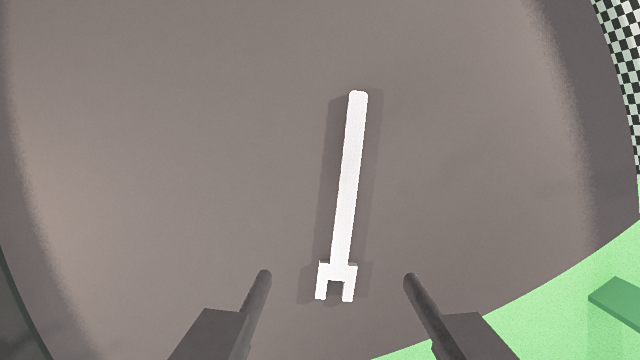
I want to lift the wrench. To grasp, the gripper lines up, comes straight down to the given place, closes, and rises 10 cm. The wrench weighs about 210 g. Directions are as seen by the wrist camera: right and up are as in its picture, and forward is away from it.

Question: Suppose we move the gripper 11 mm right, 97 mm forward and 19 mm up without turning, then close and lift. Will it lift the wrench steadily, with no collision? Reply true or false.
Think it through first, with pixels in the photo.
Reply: Open fingertips: (302, 221) and (387, 223)
Their height above the table: 13 mm
Way in: clear.
Between the pads: nothing. They close 4 mm short of it.
Answer: false

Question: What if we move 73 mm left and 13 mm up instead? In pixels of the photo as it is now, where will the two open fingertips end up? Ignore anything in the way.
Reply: (146, 248) and (263, 259)

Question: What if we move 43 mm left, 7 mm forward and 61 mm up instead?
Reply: (196, 162) and (322, 166)

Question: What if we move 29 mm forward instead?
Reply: (278, 265) and (391, 267)

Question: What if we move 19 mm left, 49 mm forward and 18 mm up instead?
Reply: (254, 230) and (358, 234)

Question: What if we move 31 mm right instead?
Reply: (332, 280) and (456, 278)

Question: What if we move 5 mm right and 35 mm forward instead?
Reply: (287, 262) and (396, 265)
